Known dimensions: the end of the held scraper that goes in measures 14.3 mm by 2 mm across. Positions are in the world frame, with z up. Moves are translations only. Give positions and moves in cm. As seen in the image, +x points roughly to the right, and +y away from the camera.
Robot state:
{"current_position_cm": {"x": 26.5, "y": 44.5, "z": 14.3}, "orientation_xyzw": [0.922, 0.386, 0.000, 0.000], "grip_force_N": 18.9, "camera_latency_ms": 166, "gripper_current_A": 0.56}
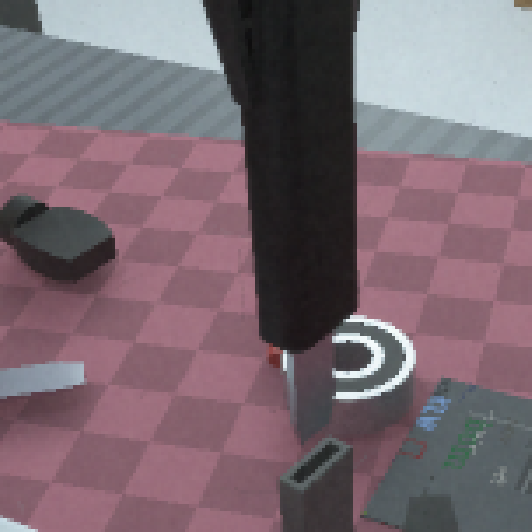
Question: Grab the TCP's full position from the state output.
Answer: {"x": 26.5, "y": 44.5, "z": 14.3}
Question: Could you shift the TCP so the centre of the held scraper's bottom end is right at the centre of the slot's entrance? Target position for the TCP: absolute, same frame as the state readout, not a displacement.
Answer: {"x": 26.5, "y": 44.5, "z": 13.3}
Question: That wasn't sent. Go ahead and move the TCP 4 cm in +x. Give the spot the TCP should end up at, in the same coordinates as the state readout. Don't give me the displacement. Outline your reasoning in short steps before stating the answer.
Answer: Now at {"x": 26.5, "y": 44.5, "z": 14.3}
Move by {"x": 4.0, "y": 0.0, "z": 0.0}
x: 26.5 + 4.0 = 30.5
y: 44.5 + 0.0 = 44.5
z: 14.3 + 0.0 = 14.3
Answer: {"x": 30.5, "y": 44.5, "z": 14.3}
